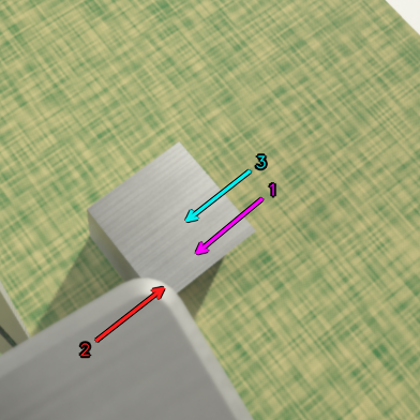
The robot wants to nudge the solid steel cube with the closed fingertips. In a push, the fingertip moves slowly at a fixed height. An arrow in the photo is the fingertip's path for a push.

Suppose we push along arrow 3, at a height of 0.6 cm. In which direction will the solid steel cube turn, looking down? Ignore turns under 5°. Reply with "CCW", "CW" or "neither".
neither

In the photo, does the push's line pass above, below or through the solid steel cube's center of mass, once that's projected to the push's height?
Through it

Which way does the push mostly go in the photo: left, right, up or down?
left

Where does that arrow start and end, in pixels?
From [249, 171] to [187, 219]
